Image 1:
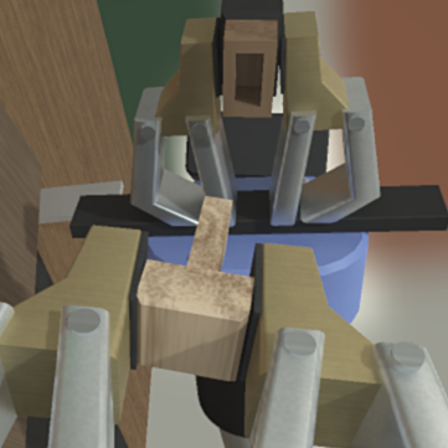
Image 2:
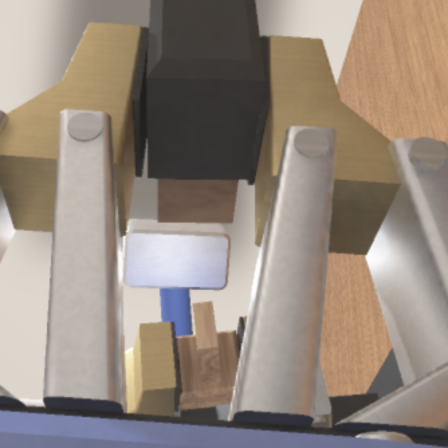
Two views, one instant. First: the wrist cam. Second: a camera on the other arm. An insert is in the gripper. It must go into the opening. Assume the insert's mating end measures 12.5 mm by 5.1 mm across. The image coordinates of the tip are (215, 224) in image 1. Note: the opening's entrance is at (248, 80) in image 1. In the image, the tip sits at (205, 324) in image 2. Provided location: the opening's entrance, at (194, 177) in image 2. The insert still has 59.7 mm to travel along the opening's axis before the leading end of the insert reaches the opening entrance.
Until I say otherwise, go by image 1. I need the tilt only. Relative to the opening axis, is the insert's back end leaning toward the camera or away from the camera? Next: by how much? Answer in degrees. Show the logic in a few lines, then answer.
Tip at (215, 224)
30 mm back along its center line: (188, 342)
If it were straight, that would be at (205, 343)
The difference has a component of 0.9 px away from the camera
At about 3.98 px/mm, that's 0.9 / 3.98 = 0.2 mm
Its back end leans asin(0.2 / 30) = 0° that way
Answer: 0°
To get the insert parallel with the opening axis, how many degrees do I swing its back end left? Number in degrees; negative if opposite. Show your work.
Tip at (215, 224)
30 mm back along its center line: (188, 342)
If it were straight, that would be at (205, 343)
The difference has a component of 17.3 px left
At about 6.2 px/mm, that's 17.3 / 6.2 = 2.8 mm
Its back end leans asin(2.8 / 30) = 5° that way, so its tip points right
Answer: -5
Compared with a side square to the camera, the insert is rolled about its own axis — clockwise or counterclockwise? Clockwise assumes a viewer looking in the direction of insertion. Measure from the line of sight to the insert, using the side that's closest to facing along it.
Counterclockwise
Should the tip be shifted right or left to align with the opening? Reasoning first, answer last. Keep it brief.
Tip at (215, 224), opening at (248, 80)
Gap along the axis ≈ 59.7 mm
Pushed straight in, it lands at (228, 72)
Its miss has a component of 20.3 px left
Scale that way ≈ 3.94 px/mm
Offset = 20.3 / 3.94 = 5.2 mm
Answer: Right
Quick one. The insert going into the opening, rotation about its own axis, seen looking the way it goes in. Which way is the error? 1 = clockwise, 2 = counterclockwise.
1
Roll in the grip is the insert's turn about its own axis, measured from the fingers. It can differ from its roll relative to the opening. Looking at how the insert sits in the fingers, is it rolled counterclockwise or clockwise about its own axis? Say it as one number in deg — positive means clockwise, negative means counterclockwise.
0
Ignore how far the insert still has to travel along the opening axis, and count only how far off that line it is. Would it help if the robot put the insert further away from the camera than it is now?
Yes
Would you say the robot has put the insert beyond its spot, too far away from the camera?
No
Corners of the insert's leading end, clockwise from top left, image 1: (205, 195), (232, 200), (225, 250), (200, 246)
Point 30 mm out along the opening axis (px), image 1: (245, 146)
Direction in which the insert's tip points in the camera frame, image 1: [0.18, -0.74, 0.64]
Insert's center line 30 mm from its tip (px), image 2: (209, 376)
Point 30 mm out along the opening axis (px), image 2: (188, 266)
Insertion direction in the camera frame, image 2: [0.04, -0.68, -0.73]
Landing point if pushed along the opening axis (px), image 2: (221, 169)
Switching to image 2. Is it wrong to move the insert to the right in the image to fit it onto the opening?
Yes
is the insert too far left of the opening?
no
